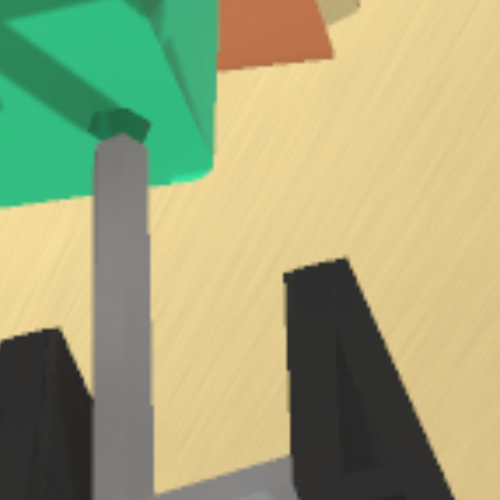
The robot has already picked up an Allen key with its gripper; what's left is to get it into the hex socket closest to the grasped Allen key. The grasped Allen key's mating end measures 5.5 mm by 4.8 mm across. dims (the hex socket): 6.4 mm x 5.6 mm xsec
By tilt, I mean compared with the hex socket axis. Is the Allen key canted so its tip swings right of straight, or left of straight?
Left

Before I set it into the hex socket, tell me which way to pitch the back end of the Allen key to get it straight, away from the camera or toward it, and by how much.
Away from the camera by 13°
